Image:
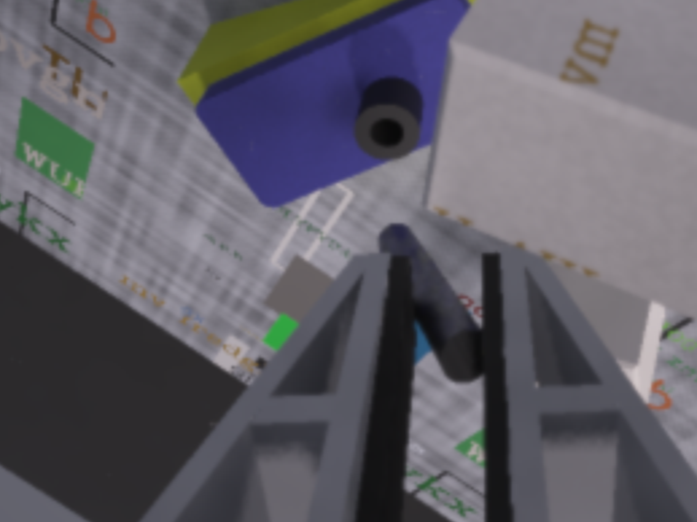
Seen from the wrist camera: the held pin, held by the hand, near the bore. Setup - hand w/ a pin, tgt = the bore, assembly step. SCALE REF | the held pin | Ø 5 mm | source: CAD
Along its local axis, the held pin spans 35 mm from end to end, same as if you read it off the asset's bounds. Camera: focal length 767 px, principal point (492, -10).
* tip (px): (395, 241)
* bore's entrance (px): (387, 132)
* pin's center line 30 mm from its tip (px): (453, 335)
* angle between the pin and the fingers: 28°
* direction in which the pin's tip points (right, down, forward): [-0.31, 0.00, 0.95]
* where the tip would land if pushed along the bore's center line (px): (408, 148)
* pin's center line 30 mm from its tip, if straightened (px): (367, 450)
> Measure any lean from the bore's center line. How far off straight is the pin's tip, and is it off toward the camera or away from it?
26°, away from the camera
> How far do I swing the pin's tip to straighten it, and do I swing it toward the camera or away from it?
26°, toward the camera
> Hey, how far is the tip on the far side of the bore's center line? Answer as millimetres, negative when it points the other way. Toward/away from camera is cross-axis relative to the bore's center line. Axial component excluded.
+2.3
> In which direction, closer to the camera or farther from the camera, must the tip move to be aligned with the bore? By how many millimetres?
closer, 2.3 mm
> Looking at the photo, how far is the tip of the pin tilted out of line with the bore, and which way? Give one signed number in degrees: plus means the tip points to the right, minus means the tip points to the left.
-12°
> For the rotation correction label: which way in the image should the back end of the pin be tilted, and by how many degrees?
Left, 12°
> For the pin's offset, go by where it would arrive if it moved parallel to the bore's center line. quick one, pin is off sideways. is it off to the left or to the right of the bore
to the right
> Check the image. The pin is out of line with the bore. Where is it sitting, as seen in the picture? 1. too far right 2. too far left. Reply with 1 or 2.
1
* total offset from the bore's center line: 4.4 mm
